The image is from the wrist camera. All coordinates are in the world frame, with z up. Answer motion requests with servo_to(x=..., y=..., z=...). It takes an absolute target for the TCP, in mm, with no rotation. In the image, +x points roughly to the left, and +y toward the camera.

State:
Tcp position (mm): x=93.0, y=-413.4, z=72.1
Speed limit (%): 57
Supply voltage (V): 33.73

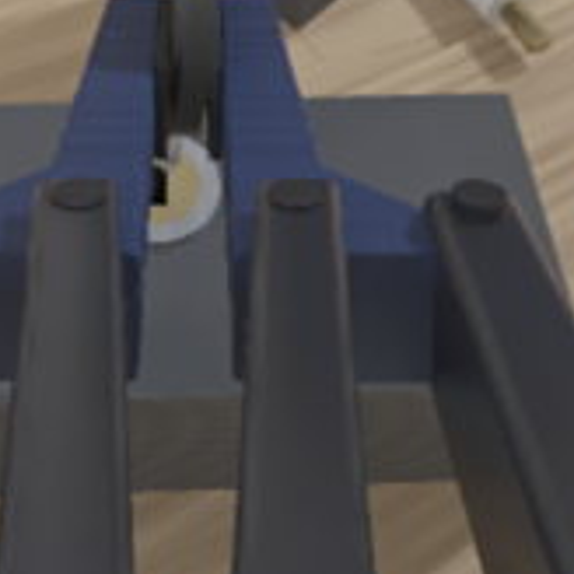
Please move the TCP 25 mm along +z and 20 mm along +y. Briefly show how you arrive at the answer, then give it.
Now at x=93.0, y=-413.4, z=72.1
Move by x=0.0, y=20.0, z=25.0
x: 93.0 + 0.0 = 93.0
y: -413.4 + 20.0 = -393.4
z: 72.1 + 25.0 = 97.1
=> servo_to(x=93.0, y=-393.4, z=97.1)
